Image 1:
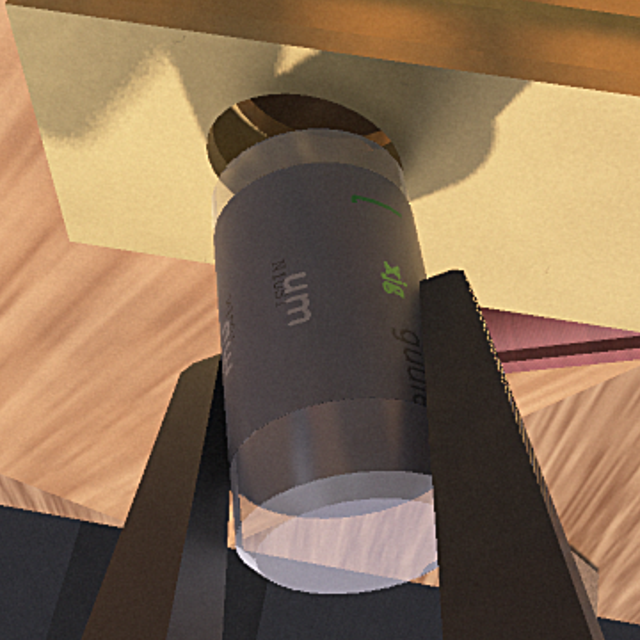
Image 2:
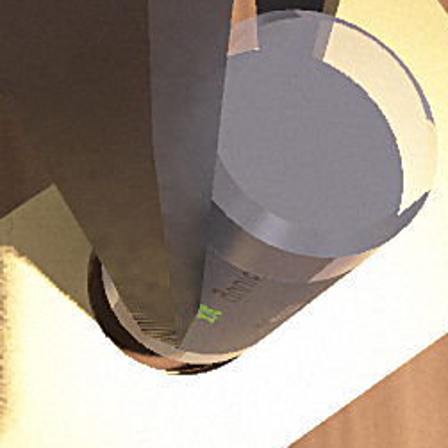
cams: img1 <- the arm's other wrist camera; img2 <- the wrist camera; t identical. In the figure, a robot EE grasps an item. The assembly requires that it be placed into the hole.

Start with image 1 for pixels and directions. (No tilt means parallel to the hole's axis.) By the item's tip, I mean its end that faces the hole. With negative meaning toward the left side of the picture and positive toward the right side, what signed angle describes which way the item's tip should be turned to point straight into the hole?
+15°

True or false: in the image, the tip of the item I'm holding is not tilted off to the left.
False

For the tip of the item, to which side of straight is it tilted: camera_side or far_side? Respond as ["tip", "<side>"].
["tip", "far_side"]

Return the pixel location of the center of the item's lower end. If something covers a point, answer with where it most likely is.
[307, 190]

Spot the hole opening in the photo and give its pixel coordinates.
[303, 164]

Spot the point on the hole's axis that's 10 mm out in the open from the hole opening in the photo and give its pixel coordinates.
[290, 221]

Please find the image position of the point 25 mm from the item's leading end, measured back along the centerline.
[329, 337]

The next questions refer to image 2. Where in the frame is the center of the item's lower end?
[193, 274]

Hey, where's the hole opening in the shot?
[182, 280]

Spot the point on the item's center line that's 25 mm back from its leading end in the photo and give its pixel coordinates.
[241, 217]

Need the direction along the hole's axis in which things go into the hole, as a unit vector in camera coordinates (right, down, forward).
[-0.08, 0.06, 0.99]

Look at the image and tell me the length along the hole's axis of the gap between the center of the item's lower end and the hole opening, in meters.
0.0044

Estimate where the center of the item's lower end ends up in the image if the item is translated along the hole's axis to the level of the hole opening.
[191, 276]

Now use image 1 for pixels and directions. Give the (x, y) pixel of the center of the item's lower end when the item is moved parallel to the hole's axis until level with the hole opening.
[313, 166]

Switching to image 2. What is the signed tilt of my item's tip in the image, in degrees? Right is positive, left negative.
-10°
